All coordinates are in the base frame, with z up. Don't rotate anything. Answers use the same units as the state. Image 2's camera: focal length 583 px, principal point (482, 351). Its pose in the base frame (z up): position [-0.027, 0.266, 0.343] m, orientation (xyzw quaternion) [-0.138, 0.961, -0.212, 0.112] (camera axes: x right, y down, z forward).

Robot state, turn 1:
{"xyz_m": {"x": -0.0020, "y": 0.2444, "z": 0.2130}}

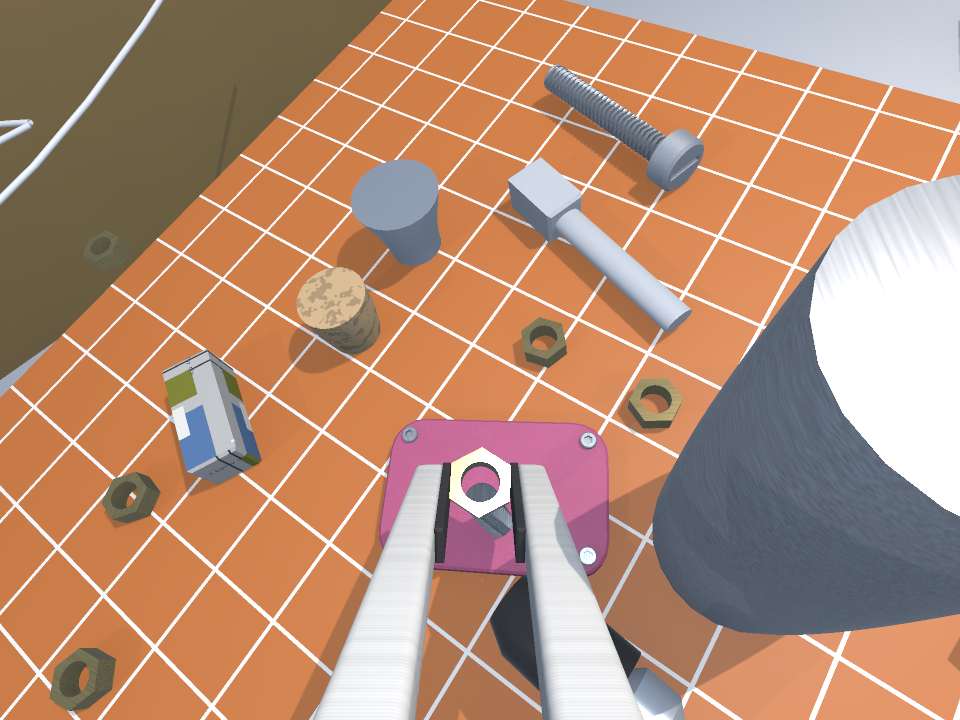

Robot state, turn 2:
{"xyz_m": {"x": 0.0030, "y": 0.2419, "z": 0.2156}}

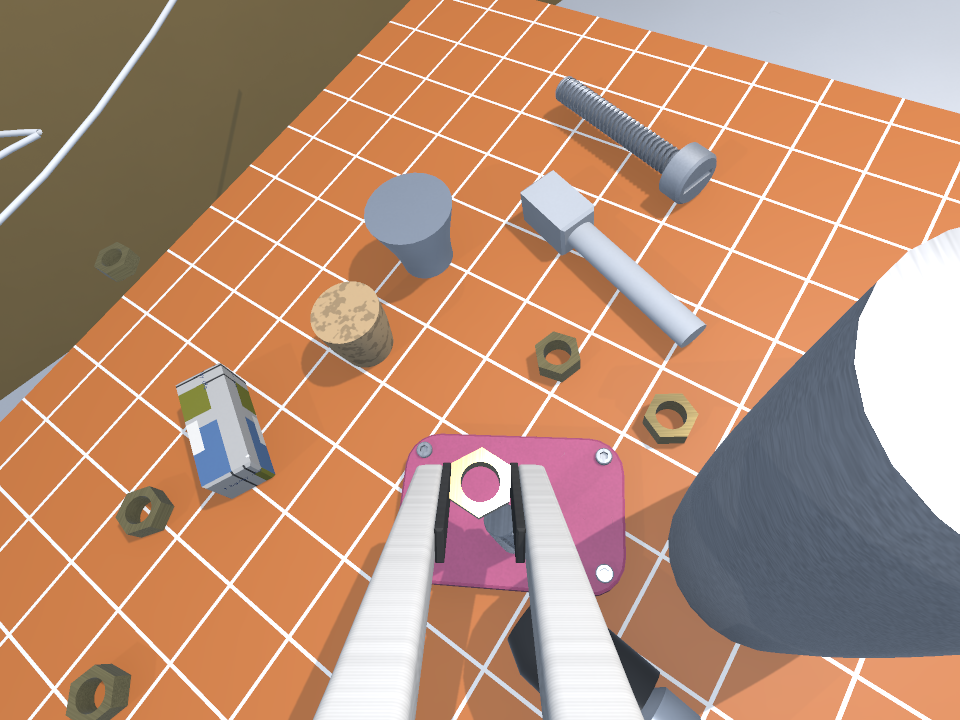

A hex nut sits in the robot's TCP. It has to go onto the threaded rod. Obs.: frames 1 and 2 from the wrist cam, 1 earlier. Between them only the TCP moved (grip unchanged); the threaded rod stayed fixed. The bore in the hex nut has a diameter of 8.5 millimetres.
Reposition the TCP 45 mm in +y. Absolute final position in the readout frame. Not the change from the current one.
{"x": 0.0030, "y": 0.2869, "z": 0.2156}

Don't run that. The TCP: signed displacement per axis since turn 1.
{"x": 0.0050, "y": -0.0025, "z": 0.0026}
